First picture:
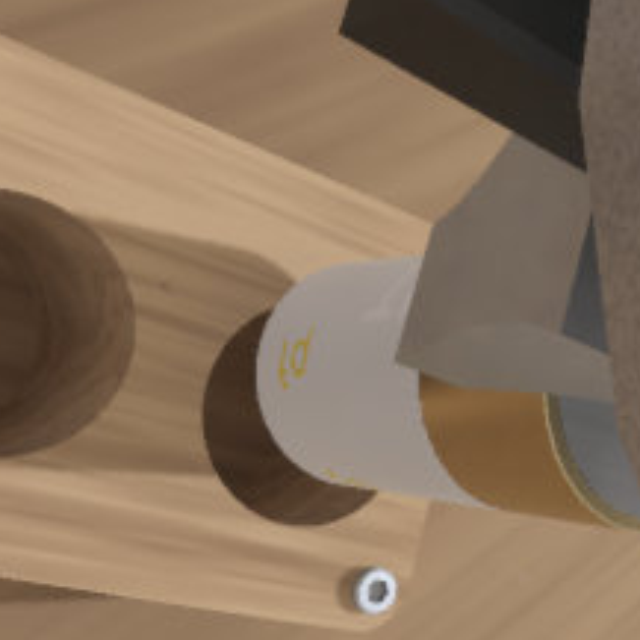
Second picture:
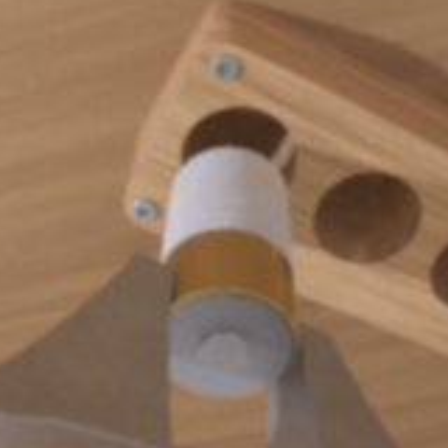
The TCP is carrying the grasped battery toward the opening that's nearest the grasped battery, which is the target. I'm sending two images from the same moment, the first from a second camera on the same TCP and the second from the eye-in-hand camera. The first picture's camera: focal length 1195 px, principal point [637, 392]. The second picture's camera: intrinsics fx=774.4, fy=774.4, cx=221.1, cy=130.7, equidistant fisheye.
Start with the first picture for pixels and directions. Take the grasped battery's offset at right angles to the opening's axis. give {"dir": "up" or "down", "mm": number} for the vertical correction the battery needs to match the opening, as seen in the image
{"dir": "down", "mm": 5.0}
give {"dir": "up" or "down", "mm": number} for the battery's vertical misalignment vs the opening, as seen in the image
{"dir": "up", "mm": 5.0}
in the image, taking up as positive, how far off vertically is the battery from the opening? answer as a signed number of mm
+5.0 mm
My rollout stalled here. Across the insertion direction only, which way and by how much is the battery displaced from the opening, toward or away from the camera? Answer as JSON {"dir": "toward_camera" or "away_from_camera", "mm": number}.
{"dir": "away_from_camera", "mm": 0.8}
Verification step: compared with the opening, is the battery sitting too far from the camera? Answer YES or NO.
YES
